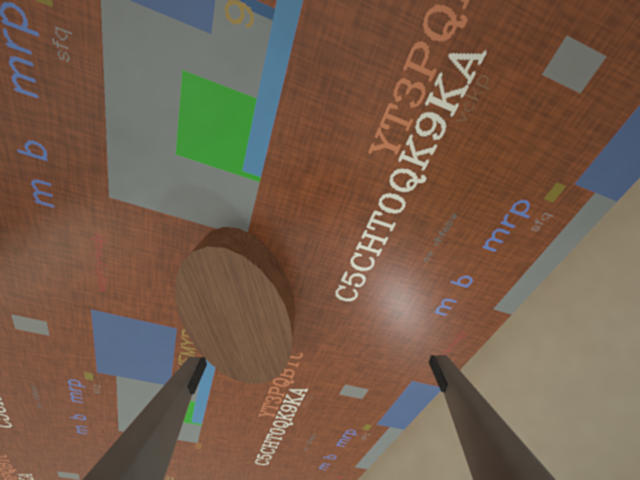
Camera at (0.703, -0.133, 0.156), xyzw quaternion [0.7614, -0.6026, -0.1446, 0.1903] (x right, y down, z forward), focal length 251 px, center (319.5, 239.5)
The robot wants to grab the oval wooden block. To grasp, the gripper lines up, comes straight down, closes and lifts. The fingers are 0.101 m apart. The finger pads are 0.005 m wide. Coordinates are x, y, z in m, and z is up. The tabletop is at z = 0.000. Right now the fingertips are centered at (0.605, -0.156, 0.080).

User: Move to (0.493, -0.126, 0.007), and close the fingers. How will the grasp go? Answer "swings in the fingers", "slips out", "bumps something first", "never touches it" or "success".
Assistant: slips out

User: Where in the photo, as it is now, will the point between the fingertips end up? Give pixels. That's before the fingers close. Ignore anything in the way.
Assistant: (256, 362)

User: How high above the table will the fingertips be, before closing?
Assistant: 0.007 m

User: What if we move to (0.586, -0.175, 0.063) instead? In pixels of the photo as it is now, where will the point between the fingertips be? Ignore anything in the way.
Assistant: (342, 358)

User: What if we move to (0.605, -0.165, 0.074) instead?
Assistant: (336, 351)
